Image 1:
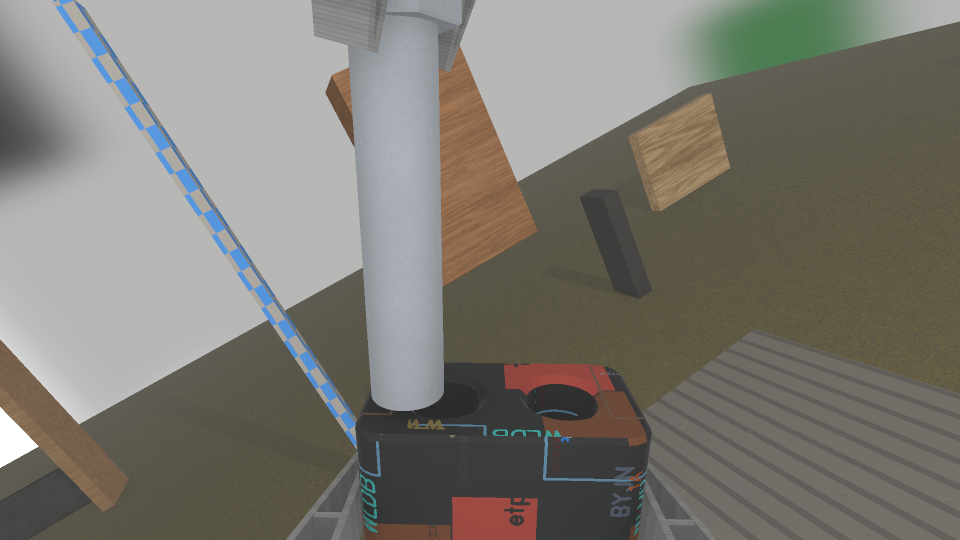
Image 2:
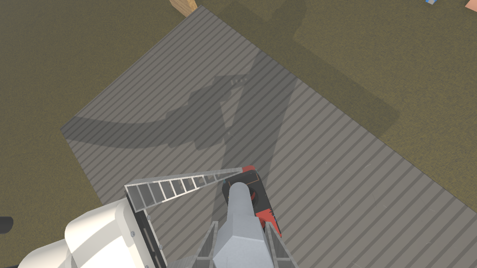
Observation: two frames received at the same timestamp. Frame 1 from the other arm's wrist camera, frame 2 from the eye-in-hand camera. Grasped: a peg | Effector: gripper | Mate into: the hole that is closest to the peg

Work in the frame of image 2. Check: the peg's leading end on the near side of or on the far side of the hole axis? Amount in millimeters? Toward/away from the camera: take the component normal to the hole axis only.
Near side, 7 mm
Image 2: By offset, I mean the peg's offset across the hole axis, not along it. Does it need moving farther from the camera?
Yes.
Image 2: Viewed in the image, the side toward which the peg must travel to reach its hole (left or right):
Right
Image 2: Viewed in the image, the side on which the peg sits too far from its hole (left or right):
Left
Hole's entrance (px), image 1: [445, 393]
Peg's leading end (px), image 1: [408, 390]
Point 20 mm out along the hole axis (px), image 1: [443, 317]
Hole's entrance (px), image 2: [246, 198]
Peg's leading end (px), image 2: [239, 192]
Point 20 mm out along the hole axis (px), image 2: [247, 206]
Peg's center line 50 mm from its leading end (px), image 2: [240, 215]
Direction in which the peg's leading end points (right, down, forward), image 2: [0.00, -0.05, 1.00]
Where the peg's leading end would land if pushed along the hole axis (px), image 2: [239, 191]
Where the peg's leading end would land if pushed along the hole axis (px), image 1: [408, 401]
